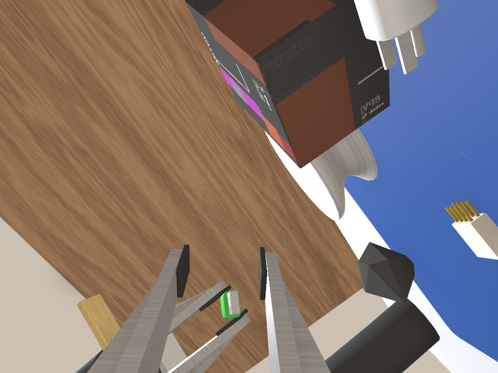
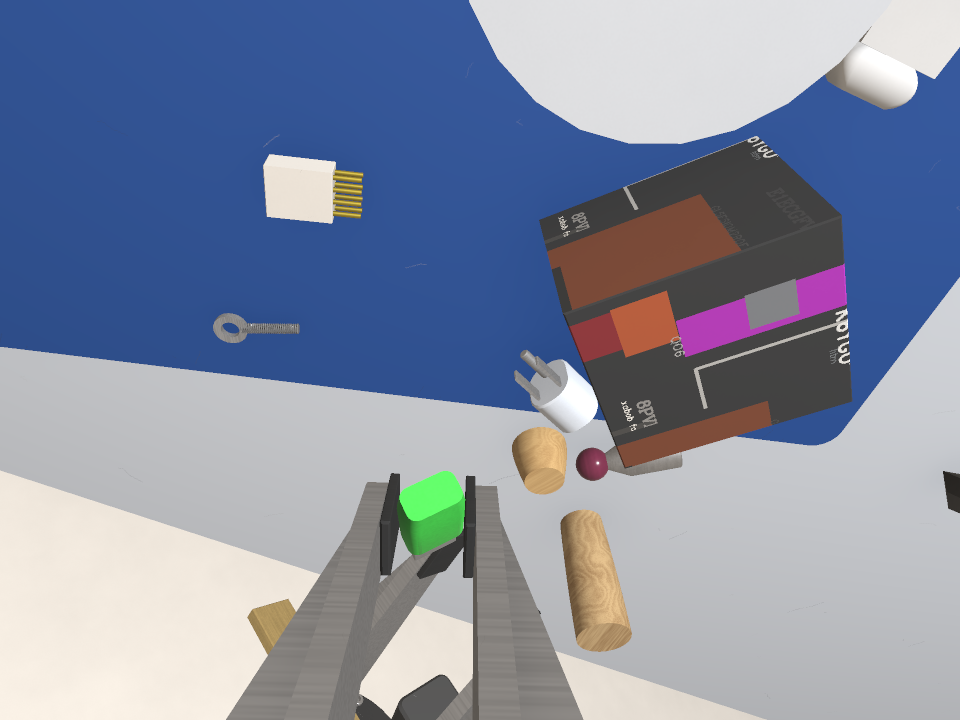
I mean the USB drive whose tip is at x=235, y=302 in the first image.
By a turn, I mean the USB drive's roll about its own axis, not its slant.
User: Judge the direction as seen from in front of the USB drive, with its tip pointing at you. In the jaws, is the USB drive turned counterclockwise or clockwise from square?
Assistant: clockwise
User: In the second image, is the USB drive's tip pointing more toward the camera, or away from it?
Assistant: away
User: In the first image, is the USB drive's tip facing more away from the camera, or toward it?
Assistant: toward
